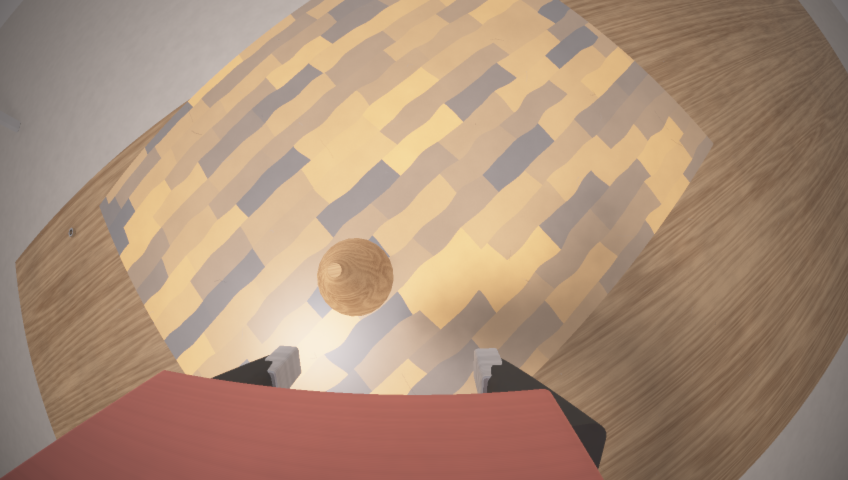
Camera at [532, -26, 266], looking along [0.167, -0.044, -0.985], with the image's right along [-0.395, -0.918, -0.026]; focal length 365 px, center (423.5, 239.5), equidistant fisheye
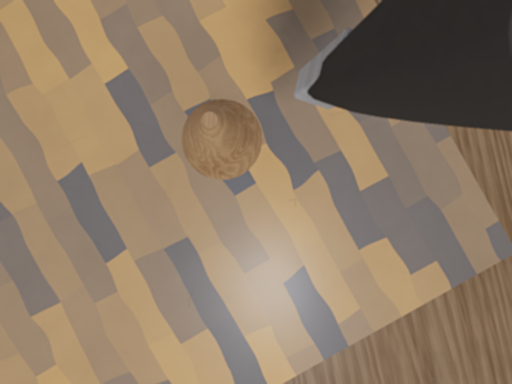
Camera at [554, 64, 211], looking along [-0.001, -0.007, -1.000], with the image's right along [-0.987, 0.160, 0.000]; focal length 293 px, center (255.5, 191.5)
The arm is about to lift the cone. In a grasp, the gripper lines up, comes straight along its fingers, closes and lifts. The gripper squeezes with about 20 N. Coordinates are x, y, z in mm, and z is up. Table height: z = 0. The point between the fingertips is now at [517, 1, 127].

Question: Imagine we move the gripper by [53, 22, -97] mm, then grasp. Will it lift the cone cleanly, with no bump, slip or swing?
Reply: Yes.
